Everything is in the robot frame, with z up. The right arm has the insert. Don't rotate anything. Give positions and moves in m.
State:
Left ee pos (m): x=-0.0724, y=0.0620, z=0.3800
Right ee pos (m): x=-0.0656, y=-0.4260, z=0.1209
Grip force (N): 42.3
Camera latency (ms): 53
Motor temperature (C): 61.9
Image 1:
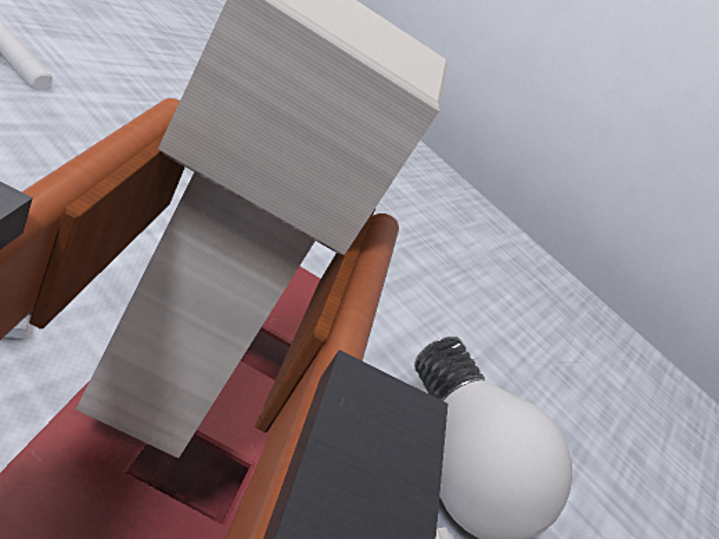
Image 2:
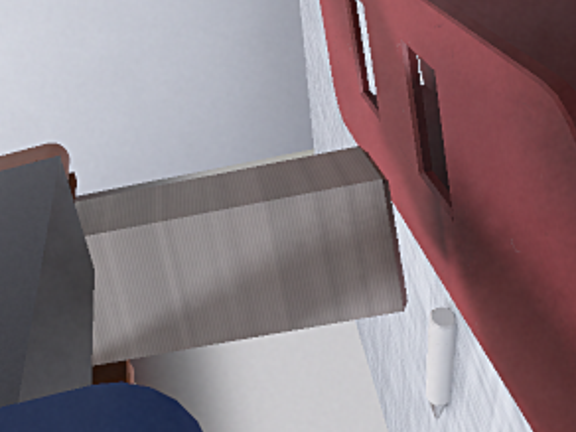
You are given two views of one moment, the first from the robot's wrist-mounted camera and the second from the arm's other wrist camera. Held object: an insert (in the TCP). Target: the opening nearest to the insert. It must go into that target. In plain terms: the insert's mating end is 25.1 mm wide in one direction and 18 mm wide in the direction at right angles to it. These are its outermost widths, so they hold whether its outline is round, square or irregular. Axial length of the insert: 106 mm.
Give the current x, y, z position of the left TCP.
x=-0.0724, y=0.0620, z=0.3800
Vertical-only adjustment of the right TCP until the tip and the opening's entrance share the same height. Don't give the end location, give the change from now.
x=0.0000, y=0.0000, z=-0.0089
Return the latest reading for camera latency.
53 ms
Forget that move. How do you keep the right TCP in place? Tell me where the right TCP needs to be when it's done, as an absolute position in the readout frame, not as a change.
x=-0.0656, y=-0.4260, z=0.1209
